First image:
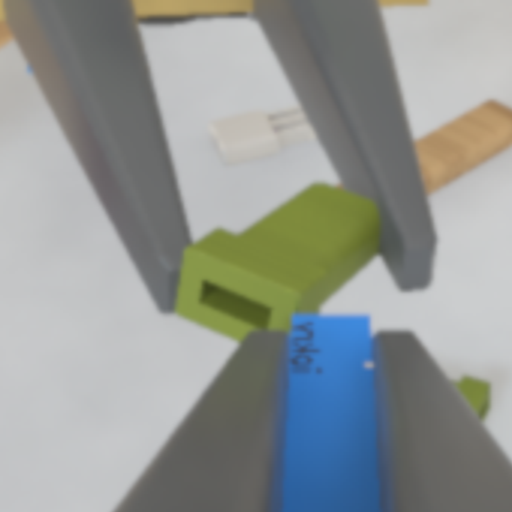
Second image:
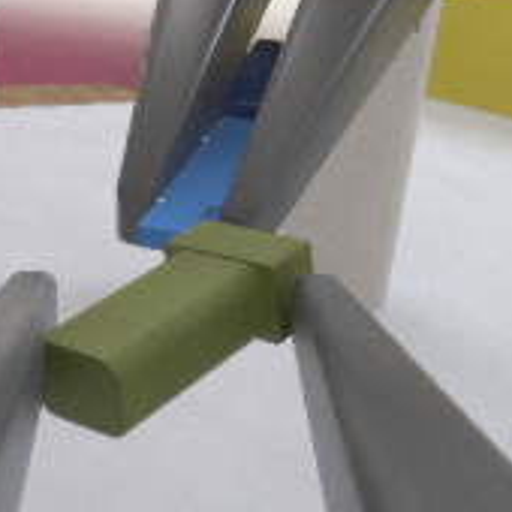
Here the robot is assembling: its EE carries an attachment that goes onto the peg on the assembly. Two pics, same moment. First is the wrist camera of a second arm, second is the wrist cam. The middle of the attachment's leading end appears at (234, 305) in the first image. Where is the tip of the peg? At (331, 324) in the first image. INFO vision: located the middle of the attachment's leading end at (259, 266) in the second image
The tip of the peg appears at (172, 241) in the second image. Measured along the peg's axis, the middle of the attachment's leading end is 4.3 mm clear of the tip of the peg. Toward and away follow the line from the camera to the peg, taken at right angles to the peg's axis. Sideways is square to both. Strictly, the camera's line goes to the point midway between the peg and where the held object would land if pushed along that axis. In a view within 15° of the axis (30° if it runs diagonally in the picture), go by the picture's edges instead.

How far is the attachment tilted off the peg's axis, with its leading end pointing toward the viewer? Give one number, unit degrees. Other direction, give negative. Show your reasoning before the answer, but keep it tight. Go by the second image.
Leading end at (259, 266)
30 mm back along its center line: (104, 369)
If it were straight, that would be at (210, 370)
The difference has a component of 68.7 px away from the viewer
At about 7.75 px/mm, that's 68.7 / 7.75 = 8.9 mm
Its back end leans asin(8.9 / 30) = 17° that way, so its leading end points toward the viewer
Answer: 17

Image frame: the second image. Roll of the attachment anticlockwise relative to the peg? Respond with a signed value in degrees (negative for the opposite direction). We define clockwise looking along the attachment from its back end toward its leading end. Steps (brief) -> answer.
Across its leading end, its midline runs from (254, 228) to (264, 303)
Matched to the peg, that would run from (260, 229) to (258, 301)
So it's rolled about 10° anticlockwise
Answer: 10

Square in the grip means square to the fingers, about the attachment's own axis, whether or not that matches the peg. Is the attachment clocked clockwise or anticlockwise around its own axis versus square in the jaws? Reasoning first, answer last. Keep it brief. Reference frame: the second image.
Across its leading end, its midline runs from (254, 228) to (264, 303)
Square in the fingers, that would run from (261, 230) to (258, 301)
So it's rolled about 10° anticlockwise
Answer: Anticlockwise

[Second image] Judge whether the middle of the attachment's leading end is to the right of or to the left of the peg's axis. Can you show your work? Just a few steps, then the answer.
Leading end at (259, 266), peg at (172, 241)
Gap along the axis ≈ 4.3 mm
Pushed straight on, it lands at (265, 254)
Its miss has a component of 86.3 px to the right
Scale that way ≈ 7.34 px/mm
Offset = 86.3 / 7.34 = 11.8 mm
Answer: Right

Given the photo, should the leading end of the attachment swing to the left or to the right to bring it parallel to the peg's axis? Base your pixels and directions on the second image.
Left

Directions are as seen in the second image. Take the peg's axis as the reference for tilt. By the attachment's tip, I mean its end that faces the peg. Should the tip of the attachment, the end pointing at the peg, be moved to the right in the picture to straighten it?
No
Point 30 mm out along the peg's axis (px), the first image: (331, 211)
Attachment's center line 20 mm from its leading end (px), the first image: (302, 252)
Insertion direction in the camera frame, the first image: [0.00, 0.47, -0.88]
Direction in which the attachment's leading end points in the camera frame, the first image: [-0.43, 0.30, -0.85]
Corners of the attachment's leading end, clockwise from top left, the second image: (202, 217), (311, 239), (320, 317), (211, 290)
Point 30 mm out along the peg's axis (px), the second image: (108, 335)
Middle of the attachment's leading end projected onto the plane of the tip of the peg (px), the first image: (232, 323)

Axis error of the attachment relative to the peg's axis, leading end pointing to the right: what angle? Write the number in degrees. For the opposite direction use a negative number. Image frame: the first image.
-26
